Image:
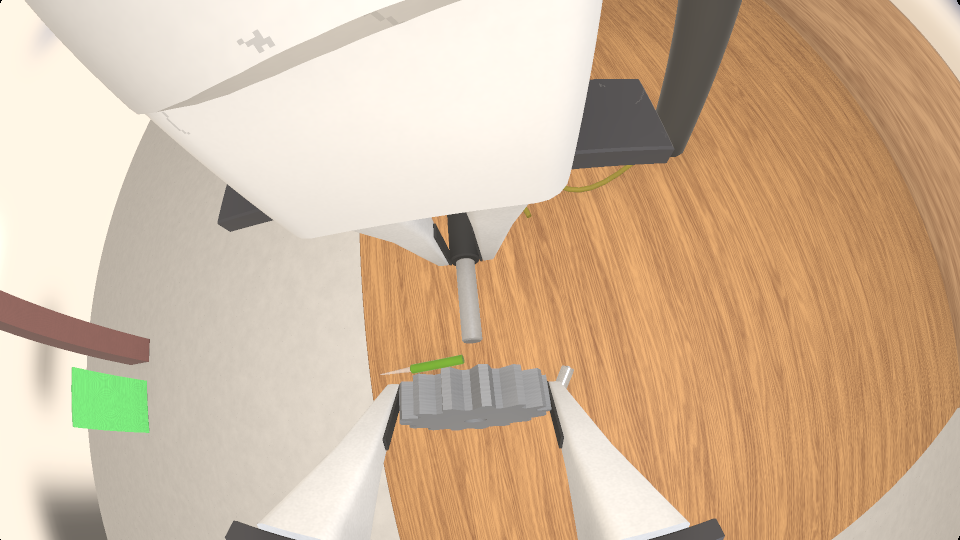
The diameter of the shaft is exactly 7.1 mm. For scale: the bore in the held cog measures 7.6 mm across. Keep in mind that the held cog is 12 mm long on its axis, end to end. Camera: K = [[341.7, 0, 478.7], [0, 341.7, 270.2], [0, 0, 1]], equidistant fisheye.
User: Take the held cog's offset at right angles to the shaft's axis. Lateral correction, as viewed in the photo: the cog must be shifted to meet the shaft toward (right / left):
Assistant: Right

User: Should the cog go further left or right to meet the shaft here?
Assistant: right

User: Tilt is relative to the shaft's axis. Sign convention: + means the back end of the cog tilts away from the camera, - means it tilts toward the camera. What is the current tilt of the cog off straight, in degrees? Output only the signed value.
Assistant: -9
